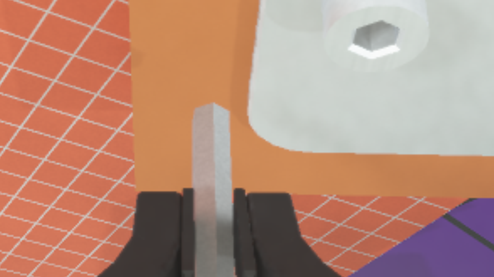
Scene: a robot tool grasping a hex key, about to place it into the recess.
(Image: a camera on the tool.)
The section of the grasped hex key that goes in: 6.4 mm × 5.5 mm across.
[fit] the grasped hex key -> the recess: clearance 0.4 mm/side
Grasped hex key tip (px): (210,115)
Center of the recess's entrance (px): (376,40)
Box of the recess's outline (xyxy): [353, 24, 399, 54]
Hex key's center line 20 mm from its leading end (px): (212,210)
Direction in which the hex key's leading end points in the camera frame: [0.02, -0.78, 0.62]
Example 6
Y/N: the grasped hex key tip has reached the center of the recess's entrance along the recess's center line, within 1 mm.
Yes
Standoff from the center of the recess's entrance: 0.6 mm
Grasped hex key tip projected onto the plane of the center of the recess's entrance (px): (210,111)
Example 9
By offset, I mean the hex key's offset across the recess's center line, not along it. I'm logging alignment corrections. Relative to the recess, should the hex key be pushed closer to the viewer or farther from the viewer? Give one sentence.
It should be pushed closer to the viewer.
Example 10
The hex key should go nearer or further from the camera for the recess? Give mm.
Nearer, 15.3 mm.
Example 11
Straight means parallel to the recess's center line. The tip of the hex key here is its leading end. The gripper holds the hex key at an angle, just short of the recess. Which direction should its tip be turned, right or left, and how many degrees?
Right, 2 degrees
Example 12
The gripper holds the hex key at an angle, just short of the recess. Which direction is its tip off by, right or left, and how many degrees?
Left, 2 degrees
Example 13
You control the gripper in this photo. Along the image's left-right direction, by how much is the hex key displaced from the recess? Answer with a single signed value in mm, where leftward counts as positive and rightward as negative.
+25.6 mm
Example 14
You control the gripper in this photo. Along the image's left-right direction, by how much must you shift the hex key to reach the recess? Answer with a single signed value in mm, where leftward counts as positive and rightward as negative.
-25.6 mm
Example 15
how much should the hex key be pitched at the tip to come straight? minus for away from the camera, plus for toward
+10°
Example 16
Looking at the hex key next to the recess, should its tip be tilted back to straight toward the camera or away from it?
Its tip should be tilted back toward the camera.
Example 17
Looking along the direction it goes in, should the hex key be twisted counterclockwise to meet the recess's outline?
Yes.
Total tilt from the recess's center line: 10 degrees
